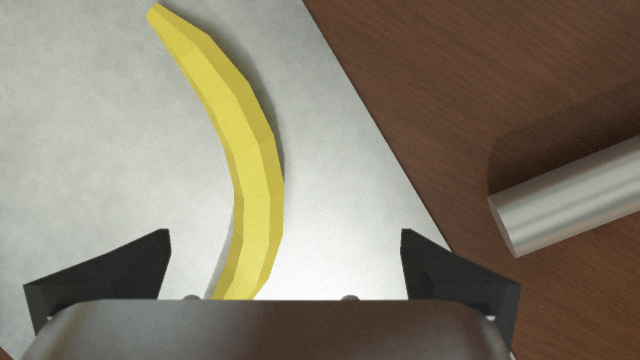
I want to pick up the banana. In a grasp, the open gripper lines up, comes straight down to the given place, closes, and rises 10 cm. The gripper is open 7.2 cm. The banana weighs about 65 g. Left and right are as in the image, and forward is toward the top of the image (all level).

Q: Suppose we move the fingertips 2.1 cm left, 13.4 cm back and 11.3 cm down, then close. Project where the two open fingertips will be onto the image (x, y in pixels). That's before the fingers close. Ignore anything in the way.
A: (205, 343) and (325, 343)

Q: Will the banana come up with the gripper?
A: No.

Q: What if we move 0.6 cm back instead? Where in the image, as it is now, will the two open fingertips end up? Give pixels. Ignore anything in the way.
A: (172, 255) and (399, 255)

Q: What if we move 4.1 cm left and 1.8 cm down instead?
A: (64, 214) and (274, 214)

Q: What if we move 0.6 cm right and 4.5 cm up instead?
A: (150, 334) and (454, 334)

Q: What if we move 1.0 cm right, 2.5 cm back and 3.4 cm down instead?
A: (225, 254) and (410, 254)

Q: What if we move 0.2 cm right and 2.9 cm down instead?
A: (195, 201) and (394, 201)

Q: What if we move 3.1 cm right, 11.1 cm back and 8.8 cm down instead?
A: (289, 340) and (423, 340)

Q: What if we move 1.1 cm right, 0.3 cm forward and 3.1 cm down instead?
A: (220, 189) and (419, 189)

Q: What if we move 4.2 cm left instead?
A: (35, 240) and (266, 240)
